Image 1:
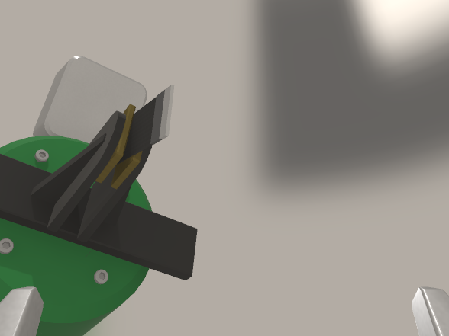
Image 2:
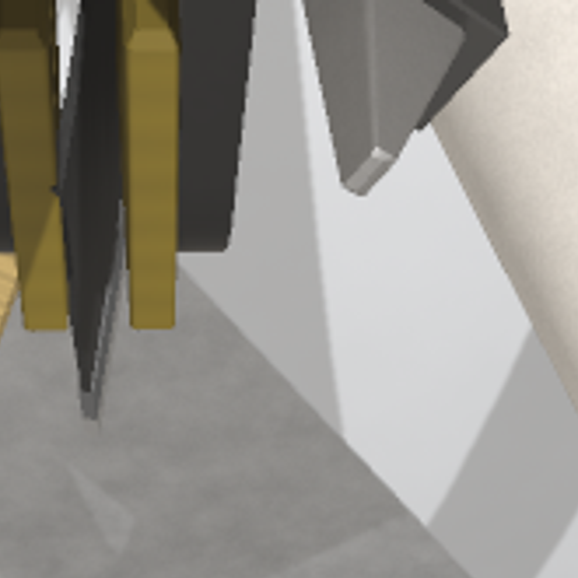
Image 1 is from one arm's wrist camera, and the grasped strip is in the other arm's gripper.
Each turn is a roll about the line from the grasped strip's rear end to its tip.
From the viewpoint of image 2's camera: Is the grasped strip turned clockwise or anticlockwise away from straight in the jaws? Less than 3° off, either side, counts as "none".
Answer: Clockwise
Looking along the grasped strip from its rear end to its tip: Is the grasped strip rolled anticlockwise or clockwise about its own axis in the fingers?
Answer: Clockwise
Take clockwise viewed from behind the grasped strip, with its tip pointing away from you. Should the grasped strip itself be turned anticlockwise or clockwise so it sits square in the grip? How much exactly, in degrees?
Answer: Anticlockwise, 12°
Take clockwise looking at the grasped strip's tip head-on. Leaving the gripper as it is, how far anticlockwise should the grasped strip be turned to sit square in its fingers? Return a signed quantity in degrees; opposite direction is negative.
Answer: -12
